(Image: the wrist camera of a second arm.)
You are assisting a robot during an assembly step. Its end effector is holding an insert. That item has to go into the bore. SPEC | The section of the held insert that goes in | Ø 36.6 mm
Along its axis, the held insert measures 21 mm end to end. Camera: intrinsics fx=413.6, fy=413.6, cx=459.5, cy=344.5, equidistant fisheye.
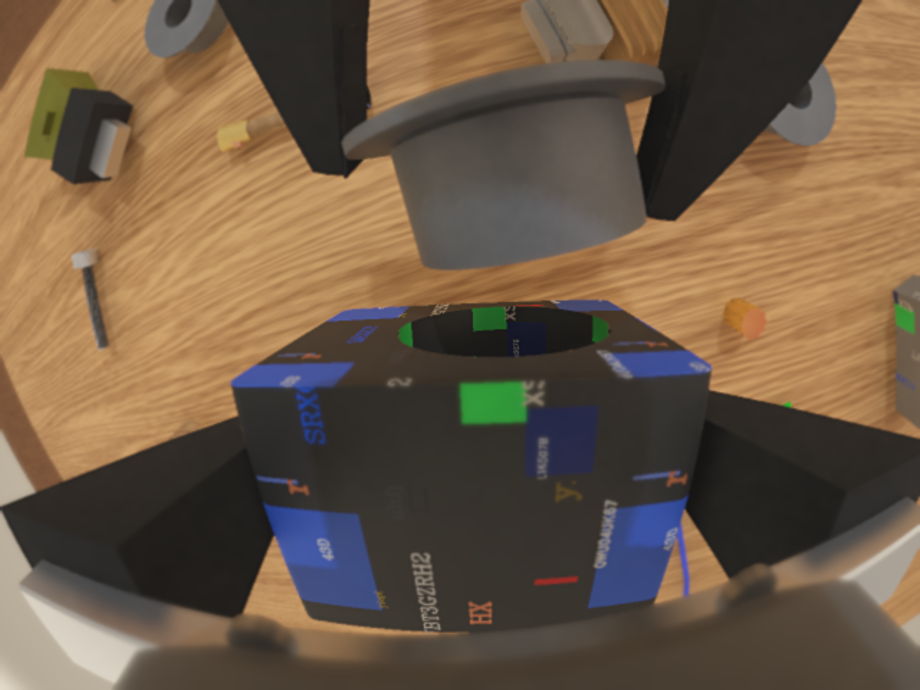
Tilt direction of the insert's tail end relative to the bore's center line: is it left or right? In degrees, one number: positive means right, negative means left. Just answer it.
-10
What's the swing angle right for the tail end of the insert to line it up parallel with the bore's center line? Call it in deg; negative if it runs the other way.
10
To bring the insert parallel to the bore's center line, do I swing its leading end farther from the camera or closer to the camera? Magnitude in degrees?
9° closer
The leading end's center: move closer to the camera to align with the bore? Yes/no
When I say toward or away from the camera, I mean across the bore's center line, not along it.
No
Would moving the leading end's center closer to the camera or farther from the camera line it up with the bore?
Farther
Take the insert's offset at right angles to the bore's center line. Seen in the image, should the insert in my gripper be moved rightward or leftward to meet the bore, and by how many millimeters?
Leftward, 5.3 mm
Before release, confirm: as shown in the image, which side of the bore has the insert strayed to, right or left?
Right
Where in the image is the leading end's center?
(532, 233)
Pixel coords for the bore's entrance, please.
(504, 325)
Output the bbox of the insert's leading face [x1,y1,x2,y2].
[421, 209, 646, 269]
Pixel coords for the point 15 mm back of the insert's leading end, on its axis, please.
(511, 142)
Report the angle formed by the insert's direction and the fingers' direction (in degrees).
29
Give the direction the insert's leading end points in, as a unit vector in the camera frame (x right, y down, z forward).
[0.25, 0.89, 0.38]
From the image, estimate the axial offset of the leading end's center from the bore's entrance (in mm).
16.6
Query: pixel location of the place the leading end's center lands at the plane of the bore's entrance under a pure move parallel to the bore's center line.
(534, 334)
